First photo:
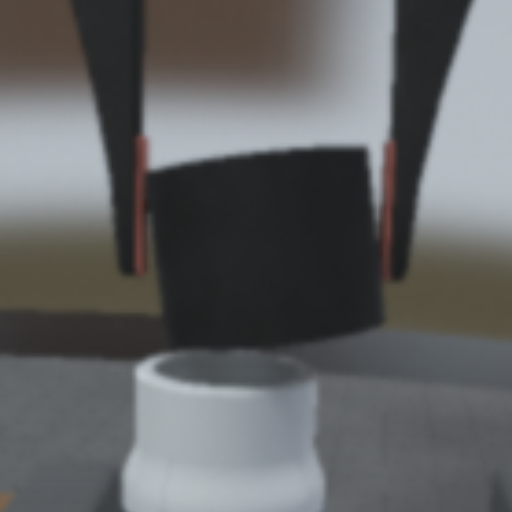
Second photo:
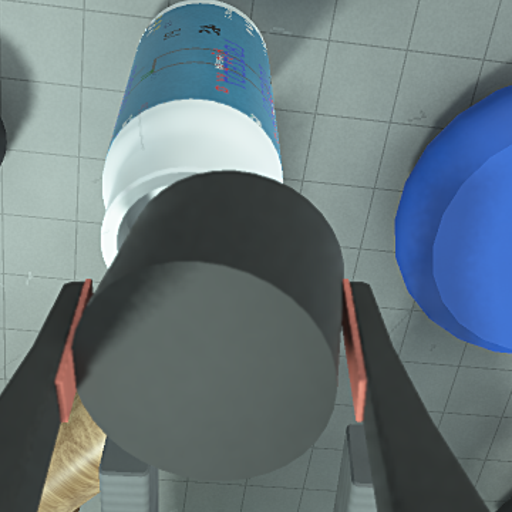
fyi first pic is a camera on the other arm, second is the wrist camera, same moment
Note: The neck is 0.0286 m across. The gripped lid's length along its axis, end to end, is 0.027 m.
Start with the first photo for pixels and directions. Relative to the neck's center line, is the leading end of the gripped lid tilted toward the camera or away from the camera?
Toward
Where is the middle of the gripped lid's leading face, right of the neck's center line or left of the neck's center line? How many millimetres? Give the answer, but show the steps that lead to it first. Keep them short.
Leading end at (276, 332), neck at (227, 368)
Gap along the axis ≈ 6.2 mm
Pushed straight on, it lands at (274, 370)
Its miss has a component of 47.2 px right
Scale that way ≈ 6.38 px/mm
Offset = 47.2 / 6.38 = 7.4 mm
Answer: Right, 7.4 mm
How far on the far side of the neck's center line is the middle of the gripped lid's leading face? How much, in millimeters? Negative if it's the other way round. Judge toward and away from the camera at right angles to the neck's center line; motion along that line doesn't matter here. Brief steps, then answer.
The first photo: leading end at (276, 332), neck at (227, 368)
The second photo: leading end at (234, 269), neck at (189, 246)
Let g be the gap along the axis, d the offset away from the first photo's camera, and s the offset to the right in the first photo
s ≈ 7.4 mm
In the first photo it looks 5.9 mm out along the axis: 0.97 g + 0.23 d - 0.01 s = 5.9
In the second photo it looks 3.1 mm out along the axis: 0.55 g - 0.83 d - 0.08 s = 3.1
Solving: g = 6.2 mm, d = -0.3 mm
Answer: -0.3
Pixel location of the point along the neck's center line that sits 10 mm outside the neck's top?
(229, 305)
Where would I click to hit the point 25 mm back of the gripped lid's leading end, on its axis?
(257, 172)
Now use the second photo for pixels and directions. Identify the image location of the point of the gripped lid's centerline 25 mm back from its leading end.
(204, 368)
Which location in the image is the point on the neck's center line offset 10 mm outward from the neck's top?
(186, 282)
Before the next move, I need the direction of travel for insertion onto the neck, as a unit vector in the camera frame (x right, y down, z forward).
[-0.04, -0.49, 0.87]
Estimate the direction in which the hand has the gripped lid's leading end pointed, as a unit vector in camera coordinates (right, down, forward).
[0.12, -0.42, 0.90]
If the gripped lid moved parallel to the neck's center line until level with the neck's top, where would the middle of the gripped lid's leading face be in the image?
(234, 247)
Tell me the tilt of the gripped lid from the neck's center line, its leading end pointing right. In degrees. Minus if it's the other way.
+10
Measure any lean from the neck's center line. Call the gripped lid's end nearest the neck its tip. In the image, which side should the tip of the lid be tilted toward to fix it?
Left
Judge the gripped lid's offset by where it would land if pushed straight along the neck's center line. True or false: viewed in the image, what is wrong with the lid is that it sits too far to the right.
True
